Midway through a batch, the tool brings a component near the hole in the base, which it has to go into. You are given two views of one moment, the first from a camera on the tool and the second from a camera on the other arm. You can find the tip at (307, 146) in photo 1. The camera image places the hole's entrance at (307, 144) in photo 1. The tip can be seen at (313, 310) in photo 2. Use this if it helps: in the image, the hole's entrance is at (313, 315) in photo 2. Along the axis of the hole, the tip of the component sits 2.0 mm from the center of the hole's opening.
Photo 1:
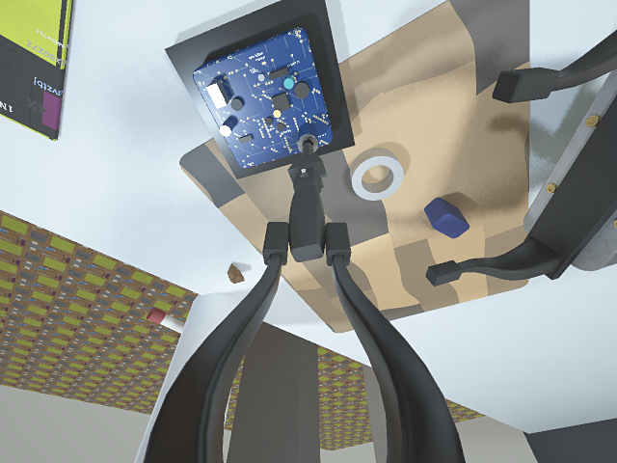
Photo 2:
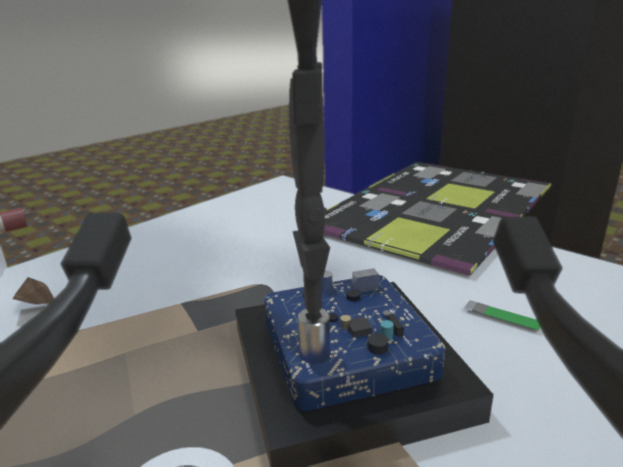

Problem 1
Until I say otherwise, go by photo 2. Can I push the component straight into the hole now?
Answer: Yes. It's lined up and straight, so push it straight in.
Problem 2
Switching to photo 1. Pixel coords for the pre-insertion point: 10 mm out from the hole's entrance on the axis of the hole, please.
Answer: (307, 153)
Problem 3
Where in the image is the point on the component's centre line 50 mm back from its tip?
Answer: (307, 200)
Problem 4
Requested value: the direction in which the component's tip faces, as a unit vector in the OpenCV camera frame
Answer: [0.00, -0.67, 0.74]
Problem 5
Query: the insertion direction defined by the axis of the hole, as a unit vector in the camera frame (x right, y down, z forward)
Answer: [0.00, -0.67, 0.75]
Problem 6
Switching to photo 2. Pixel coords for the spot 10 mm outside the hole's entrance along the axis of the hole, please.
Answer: (312, 291)
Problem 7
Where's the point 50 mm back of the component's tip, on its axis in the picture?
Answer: (308, 176)
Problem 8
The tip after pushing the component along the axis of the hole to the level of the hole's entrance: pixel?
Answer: (313, 315)
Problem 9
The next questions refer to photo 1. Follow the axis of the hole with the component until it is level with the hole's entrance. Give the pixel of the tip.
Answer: (307, 144)
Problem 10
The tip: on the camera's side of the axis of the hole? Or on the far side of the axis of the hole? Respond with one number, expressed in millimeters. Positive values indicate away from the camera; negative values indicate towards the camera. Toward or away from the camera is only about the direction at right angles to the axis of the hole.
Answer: 0.0
